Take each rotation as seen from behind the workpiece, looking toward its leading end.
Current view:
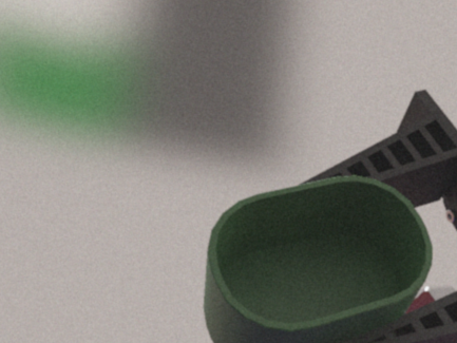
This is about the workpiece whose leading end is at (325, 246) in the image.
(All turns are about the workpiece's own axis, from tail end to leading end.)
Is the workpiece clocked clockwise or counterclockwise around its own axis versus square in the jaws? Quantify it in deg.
counterclockwise, 8°
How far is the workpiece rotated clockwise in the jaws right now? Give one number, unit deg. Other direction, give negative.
-8
